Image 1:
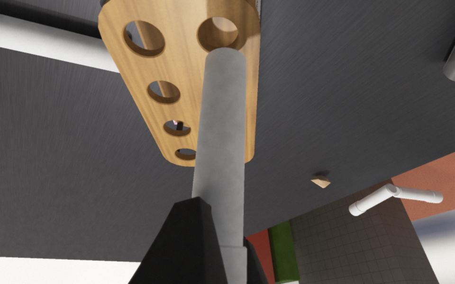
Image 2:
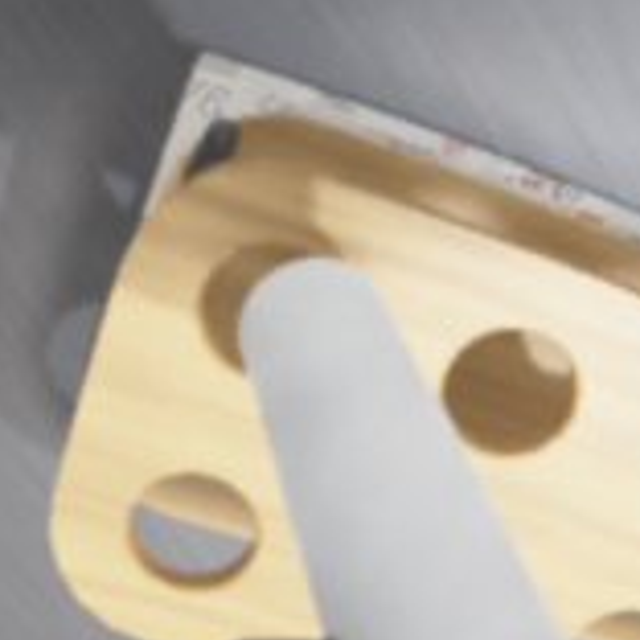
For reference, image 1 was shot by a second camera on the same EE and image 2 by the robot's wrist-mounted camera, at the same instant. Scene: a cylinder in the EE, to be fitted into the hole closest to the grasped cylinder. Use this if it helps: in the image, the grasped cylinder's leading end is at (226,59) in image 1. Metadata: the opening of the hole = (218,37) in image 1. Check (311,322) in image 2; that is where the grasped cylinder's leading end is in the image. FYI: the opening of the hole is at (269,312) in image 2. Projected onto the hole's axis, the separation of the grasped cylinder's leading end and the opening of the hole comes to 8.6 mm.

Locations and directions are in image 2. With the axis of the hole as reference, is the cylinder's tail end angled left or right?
Right
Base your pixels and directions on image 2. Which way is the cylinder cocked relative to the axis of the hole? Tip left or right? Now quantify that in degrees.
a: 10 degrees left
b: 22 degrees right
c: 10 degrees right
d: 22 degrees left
a
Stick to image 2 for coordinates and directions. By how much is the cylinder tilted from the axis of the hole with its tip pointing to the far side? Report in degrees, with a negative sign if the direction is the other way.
-5
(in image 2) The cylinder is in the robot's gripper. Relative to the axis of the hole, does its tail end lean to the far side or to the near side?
Far side
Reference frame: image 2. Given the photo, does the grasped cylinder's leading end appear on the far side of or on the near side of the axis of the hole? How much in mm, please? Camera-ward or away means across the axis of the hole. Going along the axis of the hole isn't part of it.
1.8 mm to the near side
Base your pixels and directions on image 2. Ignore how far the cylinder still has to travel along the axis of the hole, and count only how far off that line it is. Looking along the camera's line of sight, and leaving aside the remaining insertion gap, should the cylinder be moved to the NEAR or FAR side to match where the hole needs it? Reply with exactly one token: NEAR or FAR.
FAR
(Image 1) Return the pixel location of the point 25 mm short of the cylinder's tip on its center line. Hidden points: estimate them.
(222,115)
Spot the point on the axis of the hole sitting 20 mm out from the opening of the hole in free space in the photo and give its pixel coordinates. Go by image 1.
(216,71)
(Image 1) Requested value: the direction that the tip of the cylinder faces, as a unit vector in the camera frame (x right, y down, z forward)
[0.04, -0.92, 0.39]
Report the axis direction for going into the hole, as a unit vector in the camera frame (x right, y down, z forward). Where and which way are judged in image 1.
[0.01, -0.83, 0.56]
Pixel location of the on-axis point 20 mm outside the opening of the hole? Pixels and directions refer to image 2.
(262,371)
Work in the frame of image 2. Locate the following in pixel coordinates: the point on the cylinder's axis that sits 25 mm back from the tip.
(354,430)
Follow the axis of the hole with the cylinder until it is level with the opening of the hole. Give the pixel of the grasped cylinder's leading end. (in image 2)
(311,299)
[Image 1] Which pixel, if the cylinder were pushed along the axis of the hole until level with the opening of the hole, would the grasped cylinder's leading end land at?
(226,45)
